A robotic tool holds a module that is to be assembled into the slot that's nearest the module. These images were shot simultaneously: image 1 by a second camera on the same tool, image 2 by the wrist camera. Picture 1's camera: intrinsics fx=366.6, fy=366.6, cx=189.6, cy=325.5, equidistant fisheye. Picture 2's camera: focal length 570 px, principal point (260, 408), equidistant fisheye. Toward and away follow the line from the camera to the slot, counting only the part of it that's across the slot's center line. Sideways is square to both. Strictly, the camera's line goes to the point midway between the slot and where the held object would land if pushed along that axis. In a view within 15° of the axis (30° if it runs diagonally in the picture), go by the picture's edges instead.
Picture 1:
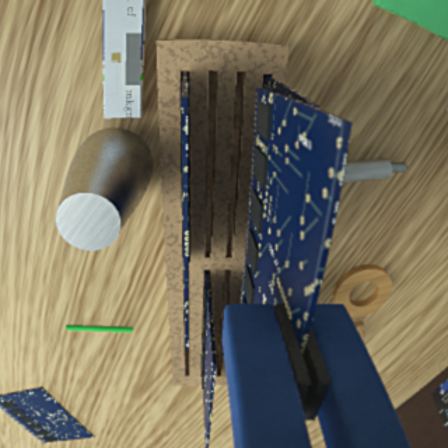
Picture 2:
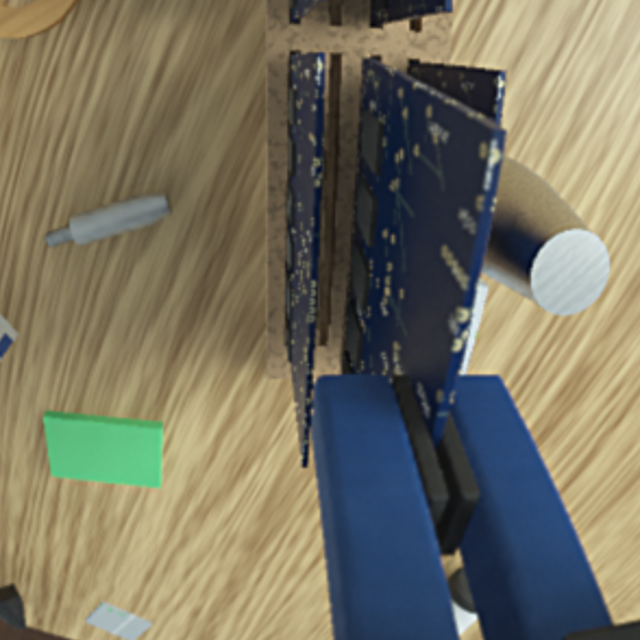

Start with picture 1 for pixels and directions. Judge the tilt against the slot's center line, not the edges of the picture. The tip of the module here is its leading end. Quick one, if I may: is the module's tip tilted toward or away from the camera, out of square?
Away
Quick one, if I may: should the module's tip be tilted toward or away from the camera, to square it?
Toward
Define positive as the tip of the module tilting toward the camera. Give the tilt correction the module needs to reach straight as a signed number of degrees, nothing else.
5
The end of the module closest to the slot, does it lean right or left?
It leans left.
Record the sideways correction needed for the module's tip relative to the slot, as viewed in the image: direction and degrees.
Right, 2°
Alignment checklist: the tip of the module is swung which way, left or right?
left
